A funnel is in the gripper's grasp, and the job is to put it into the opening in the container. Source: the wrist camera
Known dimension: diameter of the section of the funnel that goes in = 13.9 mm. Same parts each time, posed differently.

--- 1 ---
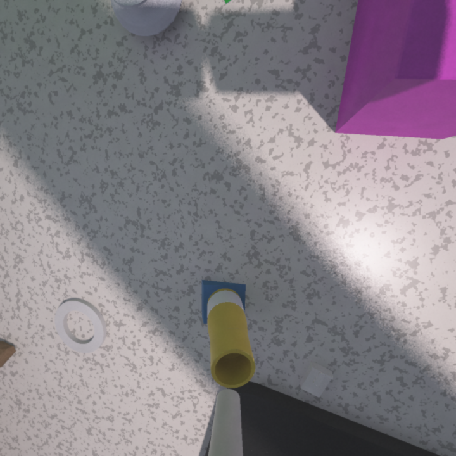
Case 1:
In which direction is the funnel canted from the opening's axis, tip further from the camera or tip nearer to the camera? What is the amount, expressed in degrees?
nearer, 3.1°
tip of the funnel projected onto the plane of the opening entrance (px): (226,377)

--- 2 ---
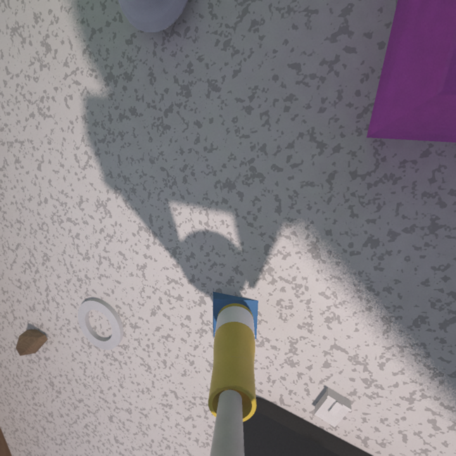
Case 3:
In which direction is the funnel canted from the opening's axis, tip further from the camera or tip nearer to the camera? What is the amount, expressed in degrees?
further, 0.7°
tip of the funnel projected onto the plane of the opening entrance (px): (230,397)

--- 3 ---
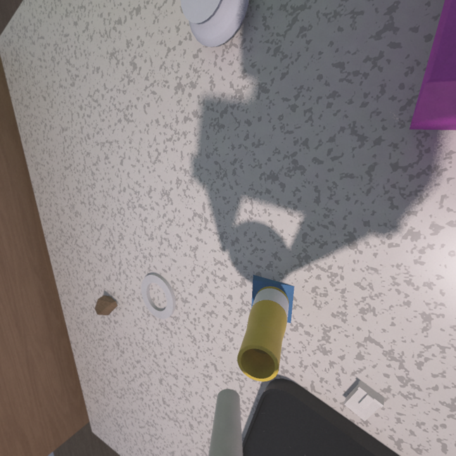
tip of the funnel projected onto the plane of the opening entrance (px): (240,360)

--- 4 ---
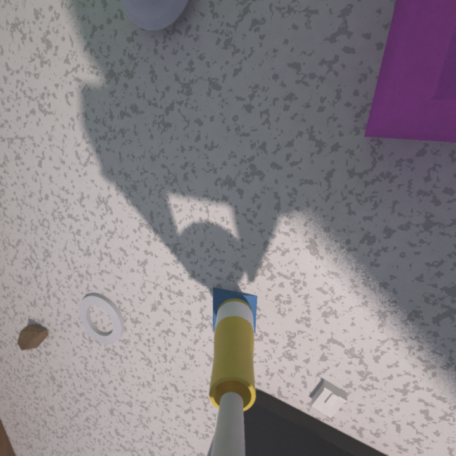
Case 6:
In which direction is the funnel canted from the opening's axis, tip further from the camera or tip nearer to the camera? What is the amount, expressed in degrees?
further, 4.4°
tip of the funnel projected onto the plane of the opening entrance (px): (232,391)

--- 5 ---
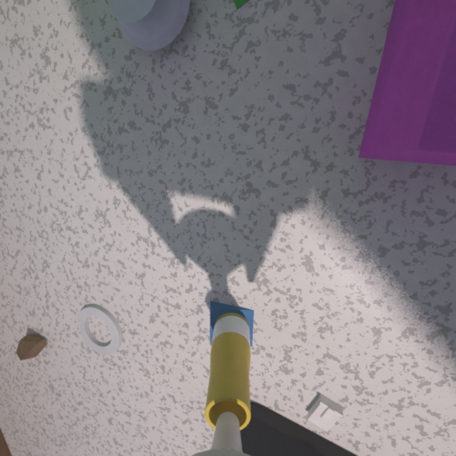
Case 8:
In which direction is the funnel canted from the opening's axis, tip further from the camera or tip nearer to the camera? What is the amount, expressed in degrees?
further, 26.6°
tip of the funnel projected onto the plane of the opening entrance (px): (228,410)

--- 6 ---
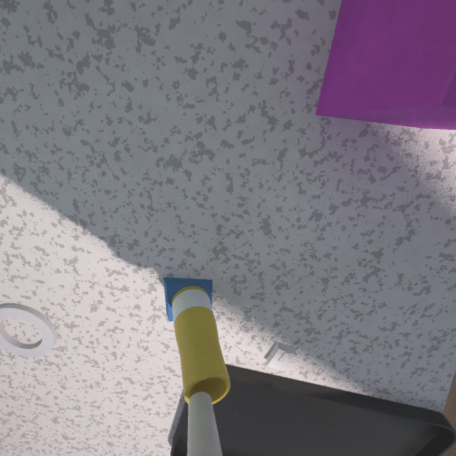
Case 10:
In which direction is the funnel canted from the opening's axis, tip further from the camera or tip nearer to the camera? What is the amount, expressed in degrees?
further, 13.8°
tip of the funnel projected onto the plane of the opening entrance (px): (198,393)

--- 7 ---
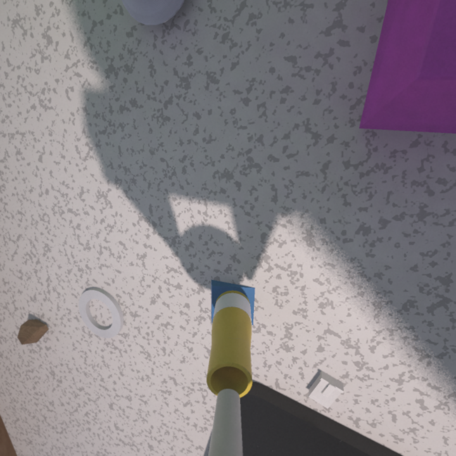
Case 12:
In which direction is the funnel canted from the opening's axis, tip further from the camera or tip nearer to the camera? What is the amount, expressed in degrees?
0.0°
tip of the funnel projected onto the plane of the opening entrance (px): (229,381)
